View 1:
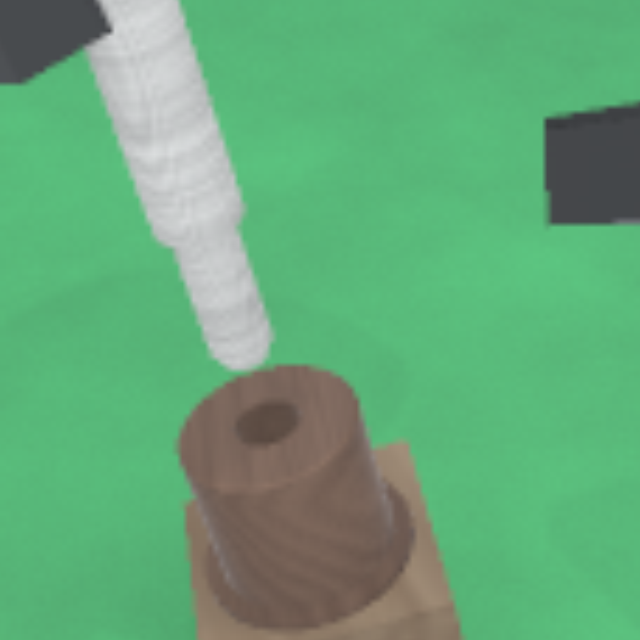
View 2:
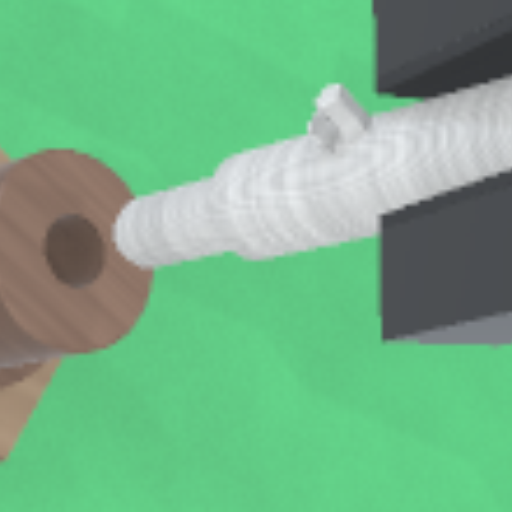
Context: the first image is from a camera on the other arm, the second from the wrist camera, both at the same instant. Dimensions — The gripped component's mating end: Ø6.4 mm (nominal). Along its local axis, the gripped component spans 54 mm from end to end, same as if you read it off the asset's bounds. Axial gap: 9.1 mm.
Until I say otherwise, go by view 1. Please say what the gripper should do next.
It's lined up and straight, so guide it straight in.
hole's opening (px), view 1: (267,423)
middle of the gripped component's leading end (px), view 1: (245,356)
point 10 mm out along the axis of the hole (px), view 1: (241,348)
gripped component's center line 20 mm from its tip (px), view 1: (188,189)
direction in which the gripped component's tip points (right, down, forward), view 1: [0.18, 0.78, 0.60]
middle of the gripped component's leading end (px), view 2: (133,236)
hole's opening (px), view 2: (75,250)
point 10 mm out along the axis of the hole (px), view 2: (137,235)
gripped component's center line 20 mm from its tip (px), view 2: (276,200)
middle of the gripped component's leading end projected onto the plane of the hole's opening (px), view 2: (77,250)
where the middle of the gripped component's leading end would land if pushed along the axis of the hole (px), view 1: (269,423)
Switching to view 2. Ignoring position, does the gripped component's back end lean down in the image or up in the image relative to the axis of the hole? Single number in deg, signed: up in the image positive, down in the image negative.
0.0
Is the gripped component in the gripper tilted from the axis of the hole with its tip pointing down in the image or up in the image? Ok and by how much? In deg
0.0°
